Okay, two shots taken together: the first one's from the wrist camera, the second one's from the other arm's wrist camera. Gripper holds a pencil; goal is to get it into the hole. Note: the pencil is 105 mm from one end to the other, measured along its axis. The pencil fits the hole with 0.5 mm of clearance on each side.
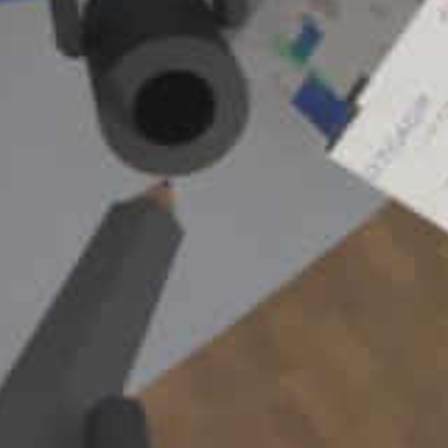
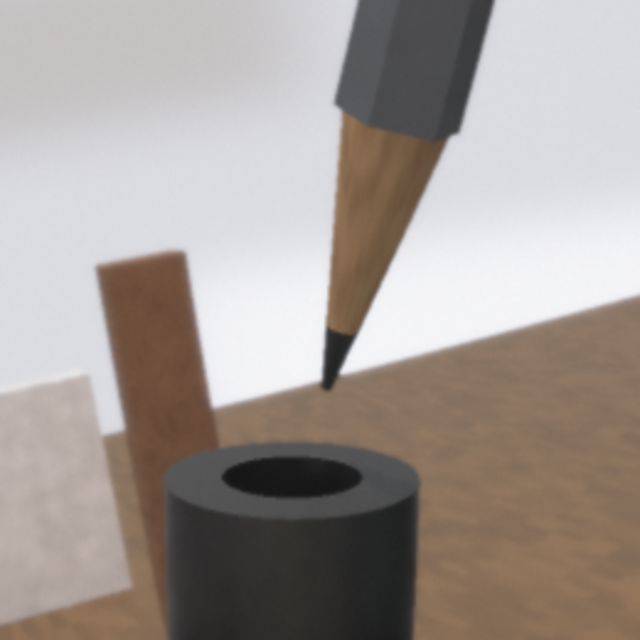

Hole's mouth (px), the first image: [174, 108]
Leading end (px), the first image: [166, 182]
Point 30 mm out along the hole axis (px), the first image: [211, 218]
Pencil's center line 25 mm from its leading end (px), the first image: [139, 238]
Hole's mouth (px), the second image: [292, 476]
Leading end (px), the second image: [326, 388]
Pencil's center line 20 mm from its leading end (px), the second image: [384, 168]
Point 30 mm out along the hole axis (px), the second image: [293, 95]
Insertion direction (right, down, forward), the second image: [0.00, 0.99, 0.14]
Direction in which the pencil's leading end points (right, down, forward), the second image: [-0.20, 0.90, 0.39]
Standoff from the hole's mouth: 5 mm
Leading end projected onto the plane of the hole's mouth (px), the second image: [325, 449]
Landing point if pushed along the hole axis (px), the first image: [160, 164]
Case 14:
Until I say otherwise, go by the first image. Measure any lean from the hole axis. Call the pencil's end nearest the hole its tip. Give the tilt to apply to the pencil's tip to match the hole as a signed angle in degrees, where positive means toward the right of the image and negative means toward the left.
-10.3°
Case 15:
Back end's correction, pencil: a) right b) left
a
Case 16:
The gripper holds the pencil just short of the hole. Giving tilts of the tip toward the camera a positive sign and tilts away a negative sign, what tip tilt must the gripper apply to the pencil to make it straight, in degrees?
+16.7°
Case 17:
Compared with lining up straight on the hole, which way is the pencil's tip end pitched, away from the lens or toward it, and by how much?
Away from the lens, 16.7°
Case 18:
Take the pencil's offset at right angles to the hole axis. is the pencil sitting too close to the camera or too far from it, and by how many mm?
too far from the camera, 7 mm
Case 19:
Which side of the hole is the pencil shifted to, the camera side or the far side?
The far side, 7 mm.
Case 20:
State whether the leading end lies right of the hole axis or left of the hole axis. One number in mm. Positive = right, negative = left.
-4
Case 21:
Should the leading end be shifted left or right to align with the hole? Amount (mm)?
4 mm right
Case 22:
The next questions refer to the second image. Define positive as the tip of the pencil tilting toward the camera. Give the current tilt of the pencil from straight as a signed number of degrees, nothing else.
-15.0
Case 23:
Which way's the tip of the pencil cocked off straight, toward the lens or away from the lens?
Away
